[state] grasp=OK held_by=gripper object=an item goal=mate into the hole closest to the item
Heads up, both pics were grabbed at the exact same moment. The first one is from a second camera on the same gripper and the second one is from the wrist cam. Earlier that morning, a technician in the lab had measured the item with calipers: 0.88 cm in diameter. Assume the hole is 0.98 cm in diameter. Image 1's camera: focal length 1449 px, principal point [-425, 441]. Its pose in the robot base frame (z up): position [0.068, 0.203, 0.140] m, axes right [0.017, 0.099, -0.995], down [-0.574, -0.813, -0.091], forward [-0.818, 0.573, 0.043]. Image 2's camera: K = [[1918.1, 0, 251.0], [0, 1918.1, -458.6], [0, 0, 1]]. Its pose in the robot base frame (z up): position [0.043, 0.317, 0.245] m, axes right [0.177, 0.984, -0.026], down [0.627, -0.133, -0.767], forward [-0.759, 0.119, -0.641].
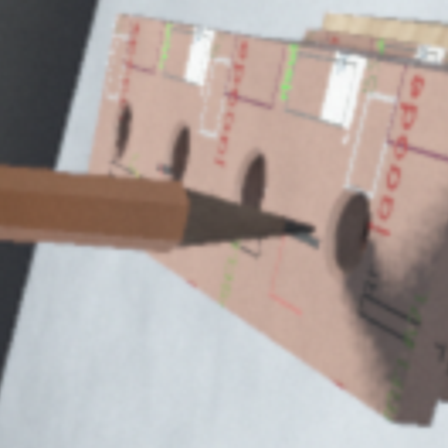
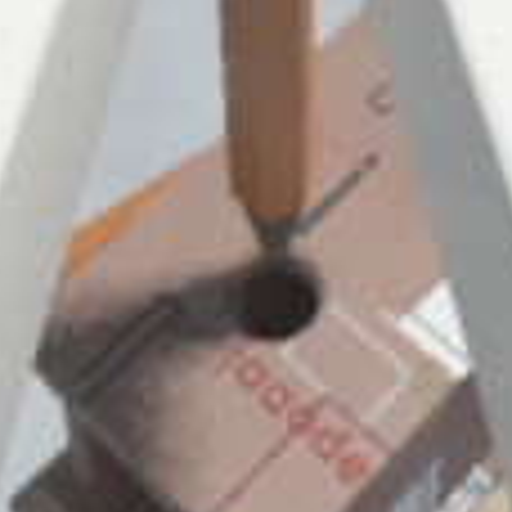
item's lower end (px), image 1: [314, 229]
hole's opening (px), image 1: [346, 232]
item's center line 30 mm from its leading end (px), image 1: [64, 208]
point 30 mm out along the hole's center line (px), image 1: [95, 211]
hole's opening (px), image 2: [273, 292]
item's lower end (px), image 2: [275, 271]
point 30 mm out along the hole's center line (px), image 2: [267, 127]
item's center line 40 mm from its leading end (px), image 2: [268, 36]
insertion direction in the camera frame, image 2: [0.03, 0.77, 0.64]
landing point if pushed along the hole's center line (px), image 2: [276, 290]
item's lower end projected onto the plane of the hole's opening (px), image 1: [345, 232]
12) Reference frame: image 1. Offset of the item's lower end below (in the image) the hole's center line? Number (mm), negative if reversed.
-0.1
